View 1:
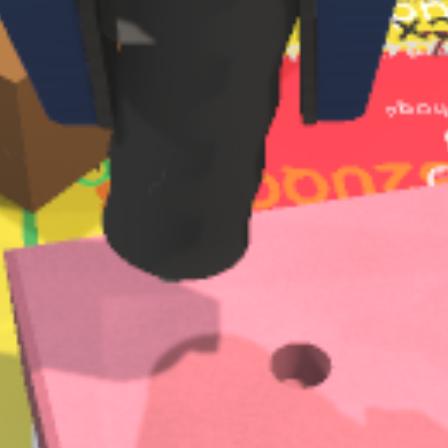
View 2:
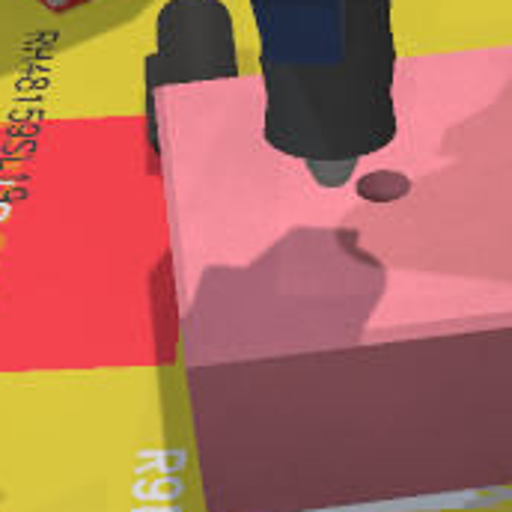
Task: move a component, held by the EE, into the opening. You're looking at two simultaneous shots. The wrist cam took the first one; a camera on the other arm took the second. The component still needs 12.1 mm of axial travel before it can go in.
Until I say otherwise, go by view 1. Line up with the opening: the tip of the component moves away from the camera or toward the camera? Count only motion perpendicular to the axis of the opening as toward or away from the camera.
toward

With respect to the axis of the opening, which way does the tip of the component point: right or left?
left

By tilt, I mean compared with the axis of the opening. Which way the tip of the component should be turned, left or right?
It should be turned to the right.

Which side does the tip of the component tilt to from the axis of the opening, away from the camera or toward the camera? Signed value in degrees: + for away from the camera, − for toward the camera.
0.5

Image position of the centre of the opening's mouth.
(300, 365)

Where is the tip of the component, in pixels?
(170, 270)

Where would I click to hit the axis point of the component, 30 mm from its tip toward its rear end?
(201, 62)

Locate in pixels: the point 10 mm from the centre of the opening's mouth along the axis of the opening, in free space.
(306, 310)

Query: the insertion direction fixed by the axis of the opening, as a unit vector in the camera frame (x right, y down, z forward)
[-0.09, 0.63, 0.77]

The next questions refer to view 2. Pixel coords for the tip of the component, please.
(332, 180)

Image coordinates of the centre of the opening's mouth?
(383, 186)

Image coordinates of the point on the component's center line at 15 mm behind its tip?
(328, 73)

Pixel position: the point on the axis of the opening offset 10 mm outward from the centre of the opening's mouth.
(379, 124)

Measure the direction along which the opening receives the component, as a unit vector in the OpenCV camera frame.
[0.04, 0.72, 0.69]

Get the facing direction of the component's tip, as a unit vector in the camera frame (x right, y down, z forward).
[0.02, 0.80, 0.60]

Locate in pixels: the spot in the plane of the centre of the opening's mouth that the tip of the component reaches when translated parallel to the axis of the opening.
(338, 255)

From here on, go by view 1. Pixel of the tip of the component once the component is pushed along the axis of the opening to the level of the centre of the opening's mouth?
(171, 338)

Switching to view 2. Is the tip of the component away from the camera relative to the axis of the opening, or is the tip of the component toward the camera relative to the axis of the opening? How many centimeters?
toward, 1.53 cm

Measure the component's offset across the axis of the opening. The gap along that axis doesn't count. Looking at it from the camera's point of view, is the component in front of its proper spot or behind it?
front

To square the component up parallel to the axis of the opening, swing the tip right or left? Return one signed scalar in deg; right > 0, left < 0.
1.9
